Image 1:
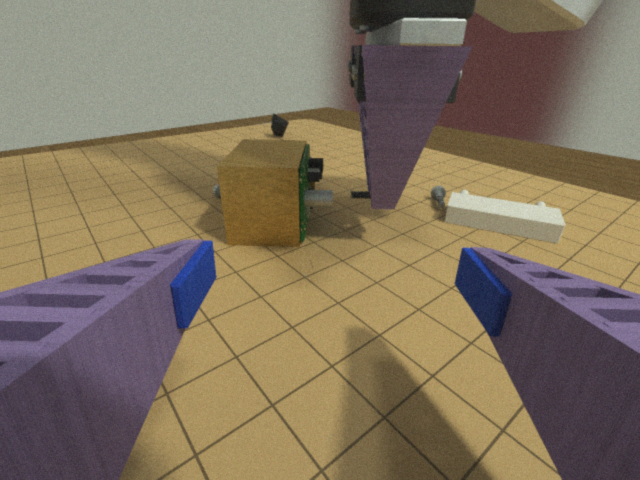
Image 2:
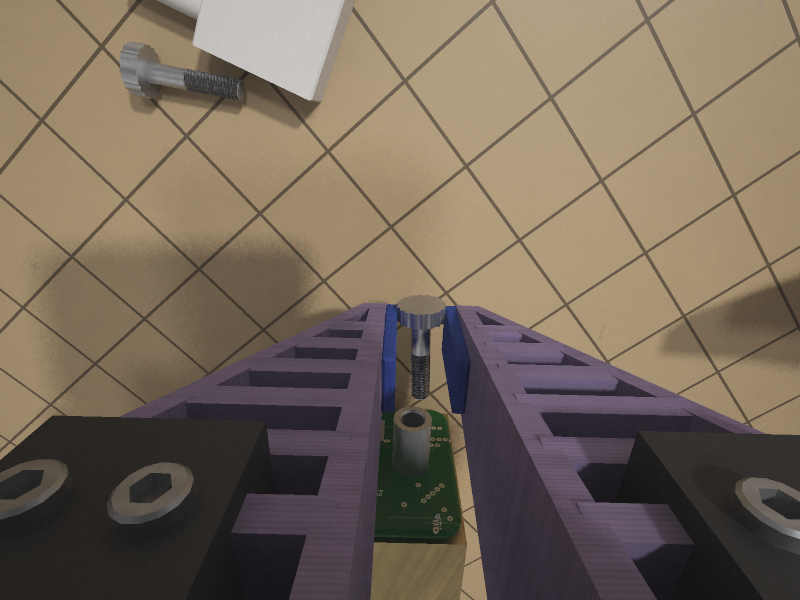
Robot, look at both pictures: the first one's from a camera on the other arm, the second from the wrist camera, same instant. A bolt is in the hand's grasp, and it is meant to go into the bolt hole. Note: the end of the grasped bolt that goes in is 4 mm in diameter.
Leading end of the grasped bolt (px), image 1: (350, 194)
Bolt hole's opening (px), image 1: (332, 199)
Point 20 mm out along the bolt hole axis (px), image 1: (372, 200)
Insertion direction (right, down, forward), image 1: [-1.00, -0.03, 0.02]
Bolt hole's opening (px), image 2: (412, 418)
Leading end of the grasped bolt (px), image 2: (420, 394)
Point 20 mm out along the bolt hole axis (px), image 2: (416, 341)
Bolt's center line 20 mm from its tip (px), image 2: (421, 309)
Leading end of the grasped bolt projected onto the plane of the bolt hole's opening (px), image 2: (418, 427)
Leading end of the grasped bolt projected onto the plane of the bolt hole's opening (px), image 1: (332, 194)

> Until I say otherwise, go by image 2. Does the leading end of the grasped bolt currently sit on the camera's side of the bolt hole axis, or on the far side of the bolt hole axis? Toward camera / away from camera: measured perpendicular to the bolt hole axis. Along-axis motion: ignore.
Camera's side

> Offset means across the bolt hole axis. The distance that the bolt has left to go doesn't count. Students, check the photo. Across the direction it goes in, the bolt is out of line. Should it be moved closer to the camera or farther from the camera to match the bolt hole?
Farther

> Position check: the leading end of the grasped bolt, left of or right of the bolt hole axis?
Right

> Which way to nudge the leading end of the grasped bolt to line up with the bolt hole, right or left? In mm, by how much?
Left, 1 mm

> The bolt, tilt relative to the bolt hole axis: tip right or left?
Right

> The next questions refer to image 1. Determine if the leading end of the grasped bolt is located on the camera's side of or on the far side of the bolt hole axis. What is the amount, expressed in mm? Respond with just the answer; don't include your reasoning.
Camera's side, 2 mm

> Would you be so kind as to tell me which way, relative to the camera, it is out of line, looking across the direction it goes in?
Toward the camera
